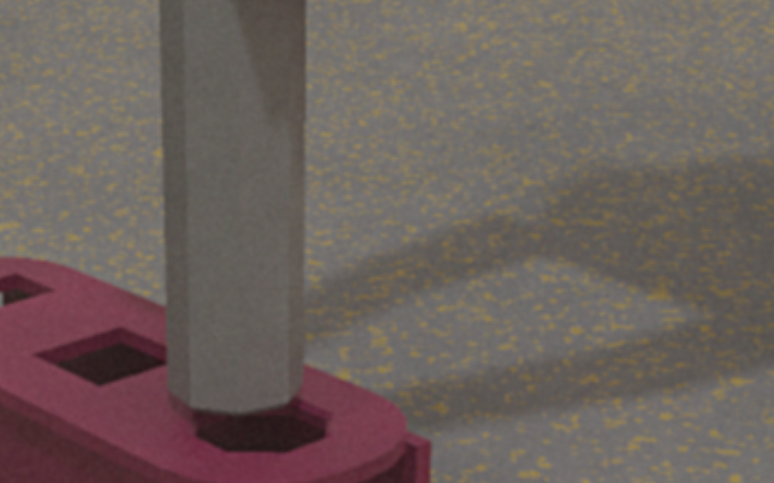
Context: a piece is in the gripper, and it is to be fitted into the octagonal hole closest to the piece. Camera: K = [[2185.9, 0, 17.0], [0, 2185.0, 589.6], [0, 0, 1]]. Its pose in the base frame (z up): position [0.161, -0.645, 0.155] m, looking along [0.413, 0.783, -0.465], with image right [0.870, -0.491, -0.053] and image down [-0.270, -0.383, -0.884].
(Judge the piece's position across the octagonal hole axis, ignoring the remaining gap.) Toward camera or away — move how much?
6 mm toward the camera.
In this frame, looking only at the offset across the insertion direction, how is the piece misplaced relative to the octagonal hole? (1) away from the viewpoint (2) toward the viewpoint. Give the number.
1
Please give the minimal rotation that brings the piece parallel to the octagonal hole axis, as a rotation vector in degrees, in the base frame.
[0, 0, 0]
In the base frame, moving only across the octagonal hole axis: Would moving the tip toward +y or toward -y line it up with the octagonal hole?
-y
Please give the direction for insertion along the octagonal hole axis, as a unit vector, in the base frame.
[0.00, 0.00, -1.00]
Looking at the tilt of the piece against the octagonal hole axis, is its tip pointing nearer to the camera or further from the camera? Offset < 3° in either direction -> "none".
none
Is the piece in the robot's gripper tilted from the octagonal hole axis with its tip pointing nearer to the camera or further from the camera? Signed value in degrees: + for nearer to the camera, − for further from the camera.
0.0
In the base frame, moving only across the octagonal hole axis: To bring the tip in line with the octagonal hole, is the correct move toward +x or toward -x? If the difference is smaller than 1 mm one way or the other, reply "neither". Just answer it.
neither
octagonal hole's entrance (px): [261, 423]
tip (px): [235, 393]
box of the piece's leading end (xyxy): [179, 371, 292, 415]
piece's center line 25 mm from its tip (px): [234, 235]
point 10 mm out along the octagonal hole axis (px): [261, 361]
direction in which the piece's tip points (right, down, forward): [0.05, 0.88, 0.47]
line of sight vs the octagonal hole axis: 66.4°
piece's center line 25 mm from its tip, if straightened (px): [234, 235]
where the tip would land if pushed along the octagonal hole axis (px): [235, 407]
